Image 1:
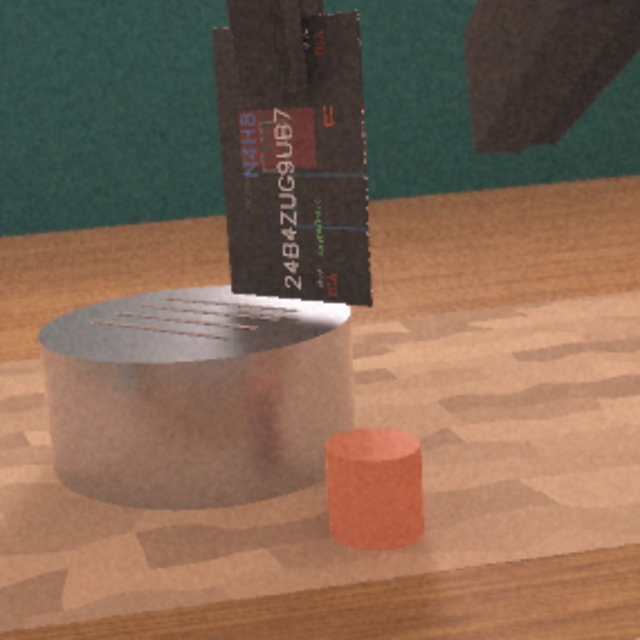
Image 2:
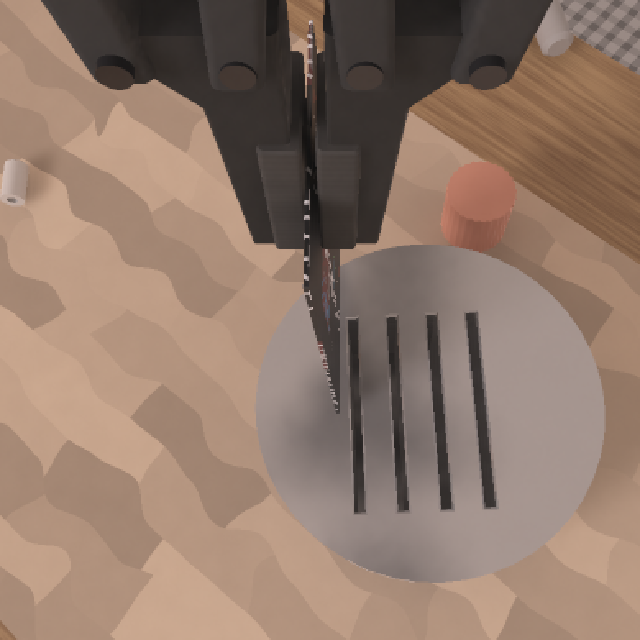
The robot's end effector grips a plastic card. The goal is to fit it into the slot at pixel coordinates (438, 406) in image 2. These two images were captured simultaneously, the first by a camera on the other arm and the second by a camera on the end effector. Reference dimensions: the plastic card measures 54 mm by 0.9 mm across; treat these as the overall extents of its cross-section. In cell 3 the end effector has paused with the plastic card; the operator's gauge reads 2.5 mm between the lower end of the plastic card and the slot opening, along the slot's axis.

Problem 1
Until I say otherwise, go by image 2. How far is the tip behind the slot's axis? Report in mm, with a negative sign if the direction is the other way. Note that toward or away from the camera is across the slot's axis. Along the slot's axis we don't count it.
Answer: 23.5
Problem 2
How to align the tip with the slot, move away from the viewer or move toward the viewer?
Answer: Toward
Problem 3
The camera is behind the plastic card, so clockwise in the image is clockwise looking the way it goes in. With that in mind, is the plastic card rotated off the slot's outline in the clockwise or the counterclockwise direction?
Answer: It's rotated off in the clockwise direction.
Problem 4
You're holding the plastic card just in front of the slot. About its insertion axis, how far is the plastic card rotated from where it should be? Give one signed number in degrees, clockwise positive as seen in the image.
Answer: +2°
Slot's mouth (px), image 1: (181, 320)
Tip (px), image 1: (298, 299)
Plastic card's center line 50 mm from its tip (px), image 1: (288, 141)
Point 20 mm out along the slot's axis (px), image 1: (176, 257)
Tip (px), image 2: (338, 322)
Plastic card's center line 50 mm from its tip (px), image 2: (324, 242)
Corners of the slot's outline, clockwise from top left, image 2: (426, 314), (436, 314), (452, 508), (441, 509)
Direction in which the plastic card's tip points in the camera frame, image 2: [0.06, 0.32, 0.95]
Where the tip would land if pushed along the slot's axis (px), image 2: (338, 325)
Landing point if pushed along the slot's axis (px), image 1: (298, 307)
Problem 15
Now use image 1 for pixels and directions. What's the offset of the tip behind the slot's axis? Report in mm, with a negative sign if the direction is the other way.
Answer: 5.7
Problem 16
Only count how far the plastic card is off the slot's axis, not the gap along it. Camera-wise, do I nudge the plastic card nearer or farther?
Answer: nearer
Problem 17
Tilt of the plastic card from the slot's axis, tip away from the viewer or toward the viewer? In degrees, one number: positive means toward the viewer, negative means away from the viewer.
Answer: 0
